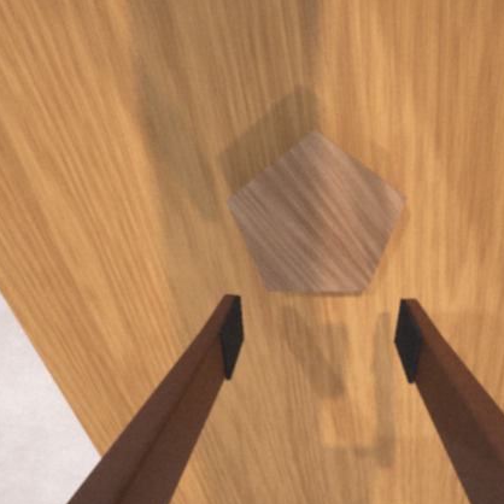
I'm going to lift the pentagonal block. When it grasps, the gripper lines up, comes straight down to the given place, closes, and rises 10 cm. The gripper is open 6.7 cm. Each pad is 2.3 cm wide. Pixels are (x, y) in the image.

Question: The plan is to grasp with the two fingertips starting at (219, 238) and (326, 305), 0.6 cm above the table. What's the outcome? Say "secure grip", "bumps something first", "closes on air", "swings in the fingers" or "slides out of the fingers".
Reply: slides out of the fingers
